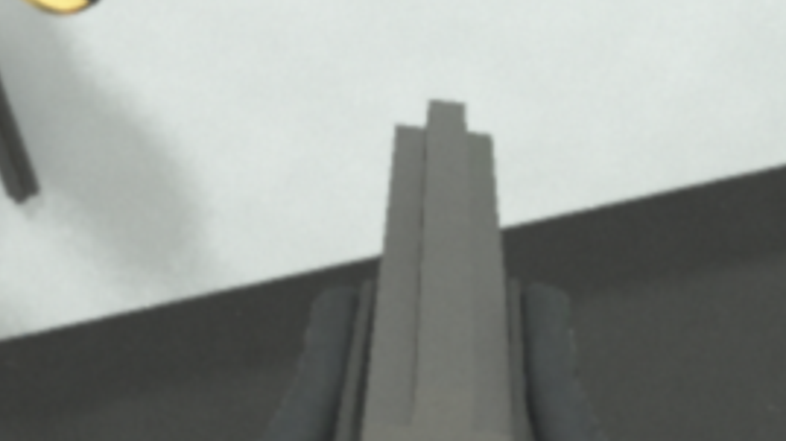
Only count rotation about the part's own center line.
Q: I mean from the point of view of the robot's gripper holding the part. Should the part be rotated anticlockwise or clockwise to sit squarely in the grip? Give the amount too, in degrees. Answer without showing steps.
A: Anticlockwise, 8°
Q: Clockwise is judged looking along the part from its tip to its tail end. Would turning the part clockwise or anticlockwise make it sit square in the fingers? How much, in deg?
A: Clockwise, 8°
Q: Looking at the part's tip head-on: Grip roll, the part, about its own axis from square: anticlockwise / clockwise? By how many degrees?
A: Anticlockwise, 8°
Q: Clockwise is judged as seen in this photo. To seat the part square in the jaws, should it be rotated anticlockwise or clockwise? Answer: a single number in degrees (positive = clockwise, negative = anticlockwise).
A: -8
